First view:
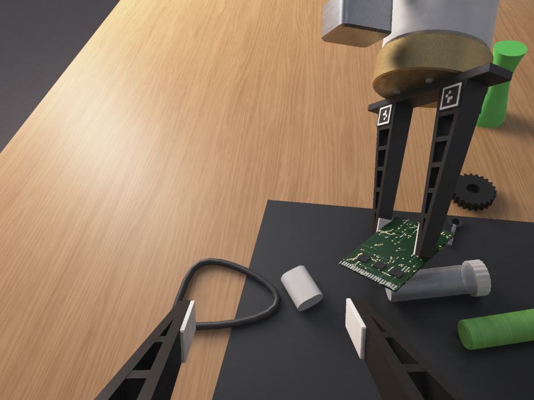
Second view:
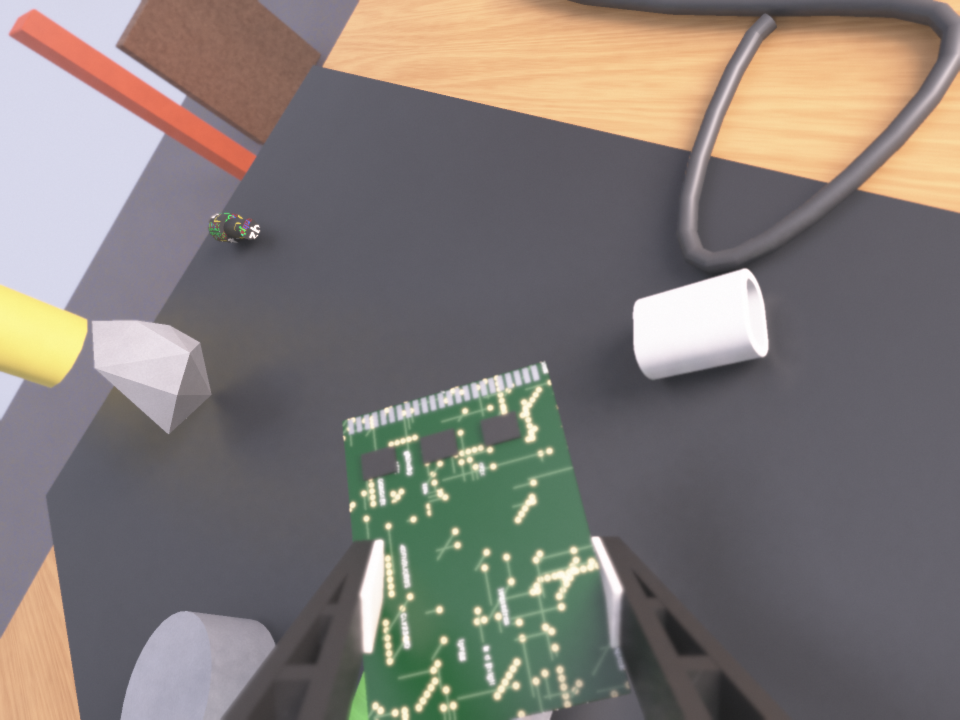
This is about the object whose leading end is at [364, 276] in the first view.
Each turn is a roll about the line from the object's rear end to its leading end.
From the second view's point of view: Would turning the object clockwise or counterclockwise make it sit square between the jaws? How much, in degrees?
clockwise, 17.3 degrees
